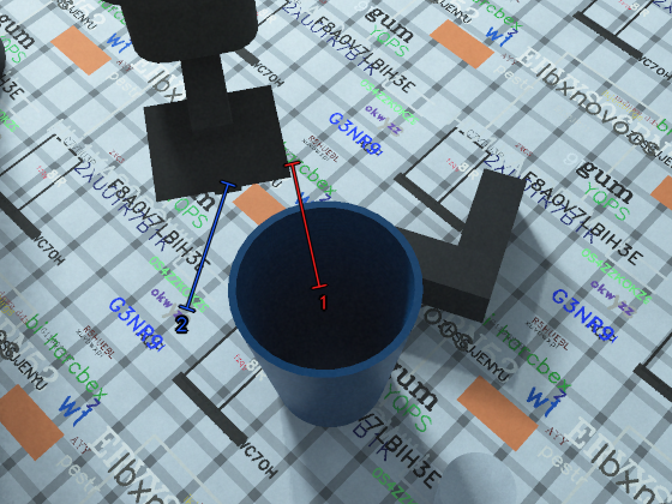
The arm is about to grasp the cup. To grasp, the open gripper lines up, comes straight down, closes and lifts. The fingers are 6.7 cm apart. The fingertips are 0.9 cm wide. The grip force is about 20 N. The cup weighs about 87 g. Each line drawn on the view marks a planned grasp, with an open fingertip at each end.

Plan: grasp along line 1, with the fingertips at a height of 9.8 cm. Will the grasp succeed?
Yes.
